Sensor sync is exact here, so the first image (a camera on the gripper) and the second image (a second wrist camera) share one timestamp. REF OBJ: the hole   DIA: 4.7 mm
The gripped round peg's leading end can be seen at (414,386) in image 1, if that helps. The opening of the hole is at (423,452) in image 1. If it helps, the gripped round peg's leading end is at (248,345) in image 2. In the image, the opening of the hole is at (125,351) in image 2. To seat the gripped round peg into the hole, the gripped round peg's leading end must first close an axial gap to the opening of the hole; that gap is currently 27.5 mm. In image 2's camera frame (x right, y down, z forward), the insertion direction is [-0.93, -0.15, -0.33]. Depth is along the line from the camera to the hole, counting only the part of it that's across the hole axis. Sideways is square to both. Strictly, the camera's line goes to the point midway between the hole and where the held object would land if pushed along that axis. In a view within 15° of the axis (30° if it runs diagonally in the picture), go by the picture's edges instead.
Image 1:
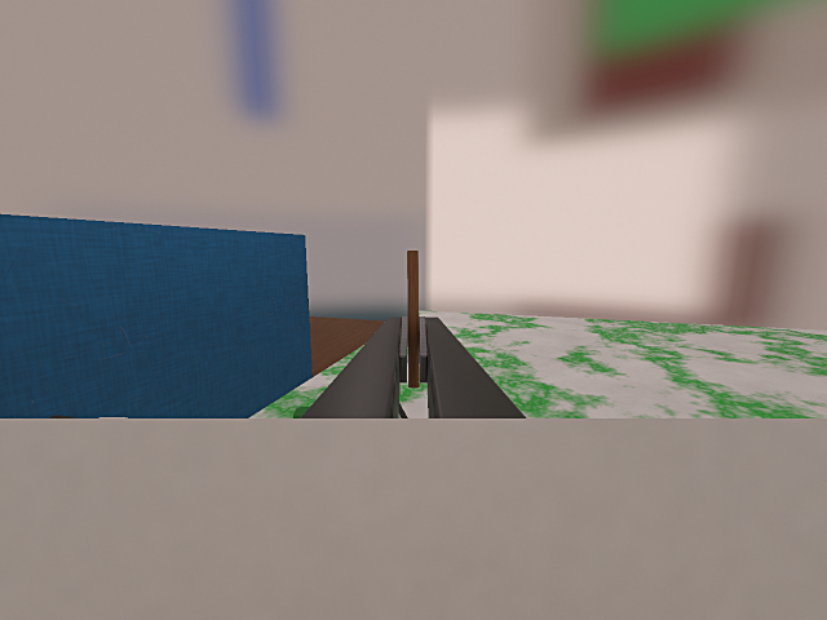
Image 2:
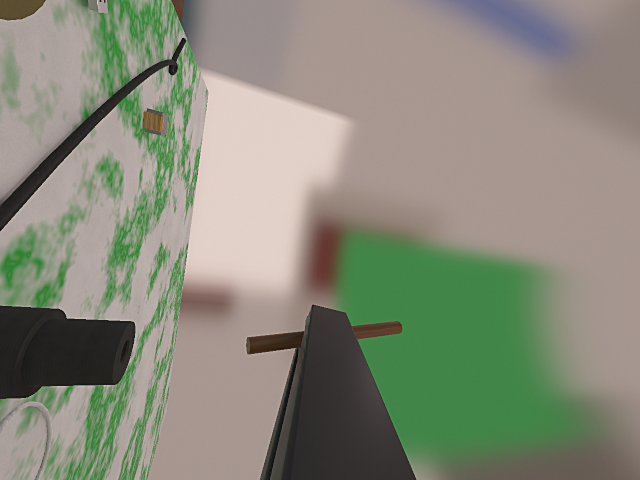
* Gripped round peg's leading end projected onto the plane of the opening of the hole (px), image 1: (414,453)
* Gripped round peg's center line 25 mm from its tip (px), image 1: (413,320)
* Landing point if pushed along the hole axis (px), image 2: (123,343)

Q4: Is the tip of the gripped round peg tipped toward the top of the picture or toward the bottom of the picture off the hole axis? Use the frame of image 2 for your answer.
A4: Down

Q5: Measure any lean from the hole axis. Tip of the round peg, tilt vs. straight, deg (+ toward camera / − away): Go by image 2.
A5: 5°

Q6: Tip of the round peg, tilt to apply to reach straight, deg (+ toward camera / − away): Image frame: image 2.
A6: -5°
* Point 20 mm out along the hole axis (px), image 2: (215,352)
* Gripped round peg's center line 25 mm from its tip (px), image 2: (331,335)

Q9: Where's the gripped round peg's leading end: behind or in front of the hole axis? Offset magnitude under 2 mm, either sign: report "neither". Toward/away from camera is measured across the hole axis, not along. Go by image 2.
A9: In front

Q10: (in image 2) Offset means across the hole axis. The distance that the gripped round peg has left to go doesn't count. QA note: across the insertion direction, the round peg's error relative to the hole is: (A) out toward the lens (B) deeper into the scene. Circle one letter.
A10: A
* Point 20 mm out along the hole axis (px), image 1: (423,404)

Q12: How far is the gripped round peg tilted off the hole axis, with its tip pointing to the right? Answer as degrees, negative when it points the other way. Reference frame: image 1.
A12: 1

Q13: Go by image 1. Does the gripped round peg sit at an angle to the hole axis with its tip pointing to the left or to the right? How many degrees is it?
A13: 1 degree right

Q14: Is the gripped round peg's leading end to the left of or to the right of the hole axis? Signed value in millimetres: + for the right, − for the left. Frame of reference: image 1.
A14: -4
